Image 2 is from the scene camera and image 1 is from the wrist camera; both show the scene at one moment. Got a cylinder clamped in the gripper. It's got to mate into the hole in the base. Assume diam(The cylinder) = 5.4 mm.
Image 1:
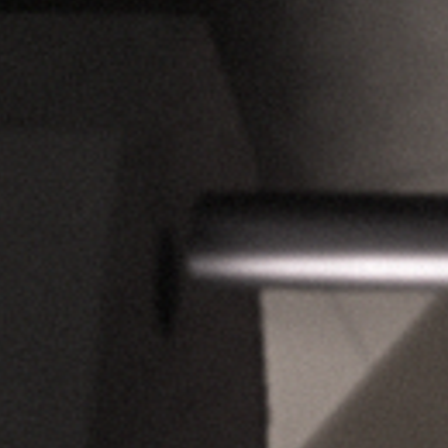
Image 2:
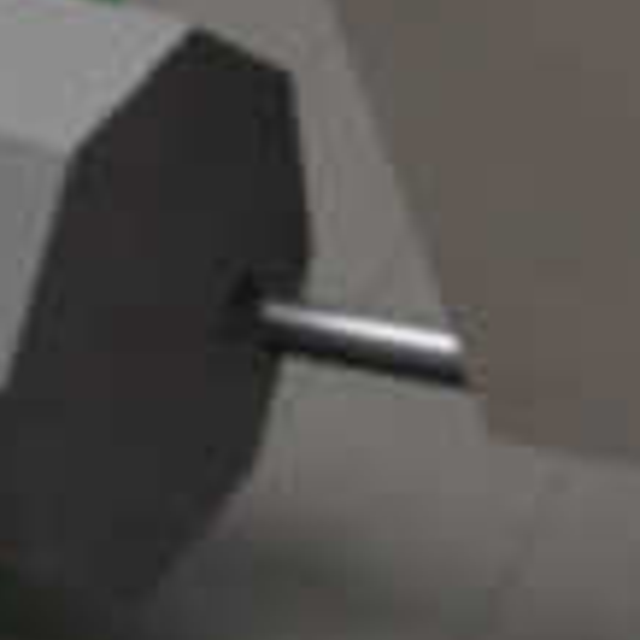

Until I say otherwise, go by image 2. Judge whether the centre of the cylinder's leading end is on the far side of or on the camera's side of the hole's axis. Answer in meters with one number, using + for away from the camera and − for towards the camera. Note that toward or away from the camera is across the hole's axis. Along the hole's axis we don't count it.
0.0024
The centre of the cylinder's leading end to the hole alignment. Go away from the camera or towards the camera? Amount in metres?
Towards, 0.0024 m
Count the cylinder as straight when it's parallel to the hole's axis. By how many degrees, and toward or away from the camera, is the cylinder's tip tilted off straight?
3.3 degrees, toward the camera.
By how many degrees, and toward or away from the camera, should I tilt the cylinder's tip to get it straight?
3.3 degrees, away from the camera.
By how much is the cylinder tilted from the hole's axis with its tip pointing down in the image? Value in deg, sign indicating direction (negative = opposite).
5.4
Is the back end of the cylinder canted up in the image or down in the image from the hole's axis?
Up
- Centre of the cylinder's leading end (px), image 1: [204, 239]
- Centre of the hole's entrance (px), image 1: [167, 280]
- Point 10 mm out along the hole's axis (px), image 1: [344, 284]
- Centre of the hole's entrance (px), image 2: [241, 312]
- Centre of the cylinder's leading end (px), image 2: [272, 324]
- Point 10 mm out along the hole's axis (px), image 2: [339, 341]
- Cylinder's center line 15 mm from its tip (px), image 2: [429, 354]
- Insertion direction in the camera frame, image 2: [-0.78, -0.15, 0.60]
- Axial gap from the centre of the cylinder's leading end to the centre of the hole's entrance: 0.0022 m
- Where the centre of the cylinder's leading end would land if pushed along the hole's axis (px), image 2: [251, 318]
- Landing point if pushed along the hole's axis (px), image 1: [165, 238]
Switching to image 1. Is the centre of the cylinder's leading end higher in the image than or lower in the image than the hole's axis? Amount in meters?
Higher, 0.0023 m
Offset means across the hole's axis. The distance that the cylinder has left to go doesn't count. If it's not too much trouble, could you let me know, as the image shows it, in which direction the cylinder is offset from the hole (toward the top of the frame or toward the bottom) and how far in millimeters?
Toward the top of the frame, 2.3 mm
